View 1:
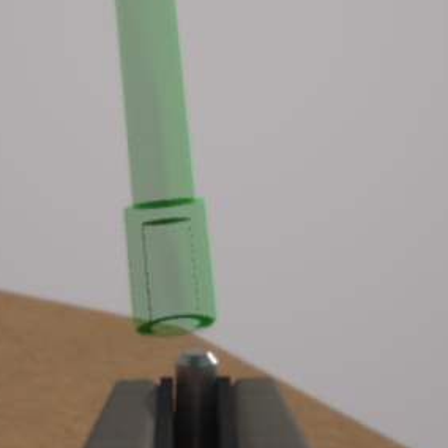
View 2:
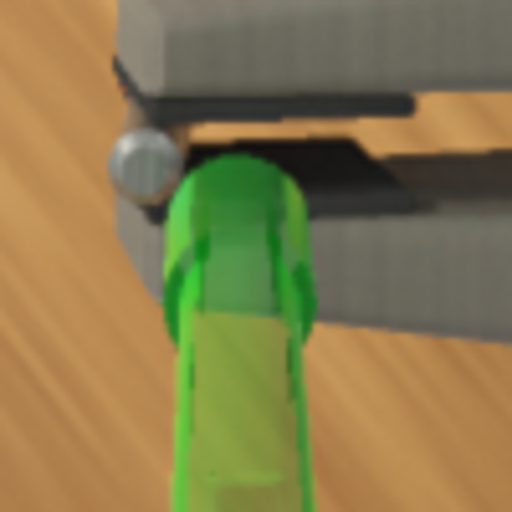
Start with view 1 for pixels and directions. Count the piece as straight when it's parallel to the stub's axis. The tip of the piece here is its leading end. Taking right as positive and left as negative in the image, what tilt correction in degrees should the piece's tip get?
-6°

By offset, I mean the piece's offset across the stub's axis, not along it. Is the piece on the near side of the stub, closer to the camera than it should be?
Yes

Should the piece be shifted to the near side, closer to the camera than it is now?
No

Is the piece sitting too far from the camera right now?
No

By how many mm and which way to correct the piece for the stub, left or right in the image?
2 mm right

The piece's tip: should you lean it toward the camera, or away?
toward
